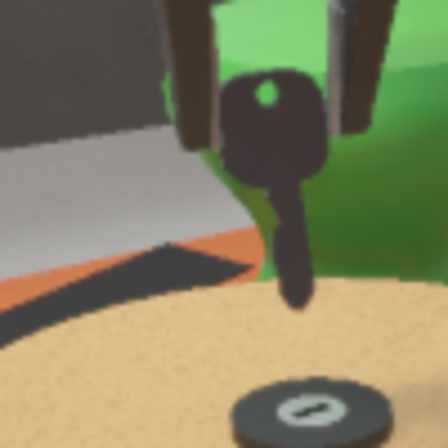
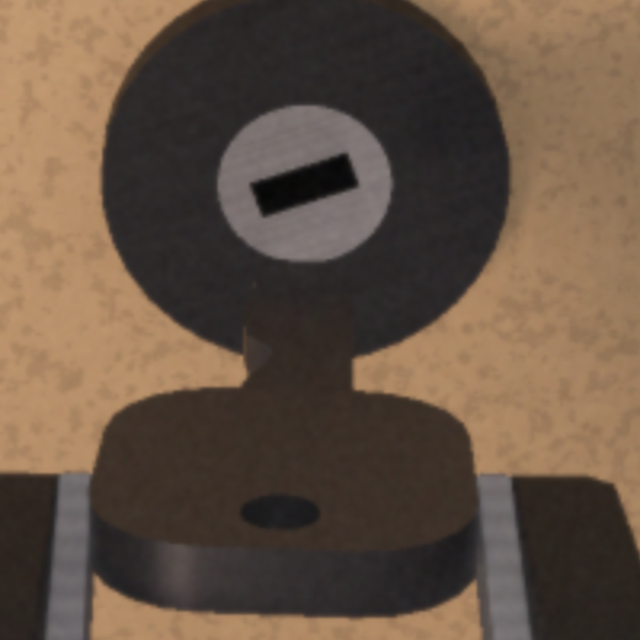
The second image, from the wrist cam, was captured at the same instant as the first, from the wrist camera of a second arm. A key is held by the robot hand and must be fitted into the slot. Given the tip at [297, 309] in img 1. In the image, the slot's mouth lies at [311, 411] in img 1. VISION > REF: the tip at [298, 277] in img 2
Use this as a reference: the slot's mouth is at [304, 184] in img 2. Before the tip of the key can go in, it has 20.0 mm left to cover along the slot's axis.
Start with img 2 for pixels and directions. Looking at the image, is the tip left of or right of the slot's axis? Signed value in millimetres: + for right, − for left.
-0.8

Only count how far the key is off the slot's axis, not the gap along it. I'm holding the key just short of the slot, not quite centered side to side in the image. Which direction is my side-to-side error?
Leftward.
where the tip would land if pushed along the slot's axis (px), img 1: [303, 406]
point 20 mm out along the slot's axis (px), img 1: [305, 313]
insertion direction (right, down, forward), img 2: [0.05, -0.36, 0.93]
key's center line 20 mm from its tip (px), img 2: [290, 392]

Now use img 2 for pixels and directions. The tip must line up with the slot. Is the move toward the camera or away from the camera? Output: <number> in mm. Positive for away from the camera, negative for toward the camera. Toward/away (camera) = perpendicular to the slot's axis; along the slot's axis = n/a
2.5

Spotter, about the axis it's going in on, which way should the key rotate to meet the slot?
Counterclockwise

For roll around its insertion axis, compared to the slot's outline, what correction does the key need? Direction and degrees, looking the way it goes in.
Counterclockwise 19°
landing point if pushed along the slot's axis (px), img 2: [292, 155]
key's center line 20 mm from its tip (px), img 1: [282, 203]
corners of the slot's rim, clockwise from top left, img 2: [248, 183], [347, 151], [360, 186], [262, 217]

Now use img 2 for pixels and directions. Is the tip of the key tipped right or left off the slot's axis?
right

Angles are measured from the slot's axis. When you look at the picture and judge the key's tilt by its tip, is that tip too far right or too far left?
The tip is too far right.

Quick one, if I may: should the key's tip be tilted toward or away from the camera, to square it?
Toward

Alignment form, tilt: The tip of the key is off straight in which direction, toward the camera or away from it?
The tip is off straight by 8° away from the camera.

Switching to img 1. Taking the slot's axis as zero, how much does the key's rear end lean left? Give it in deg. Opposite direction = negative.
4

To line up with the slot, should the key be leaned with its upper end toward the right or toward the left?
Its upper end should be leaned toward the right.
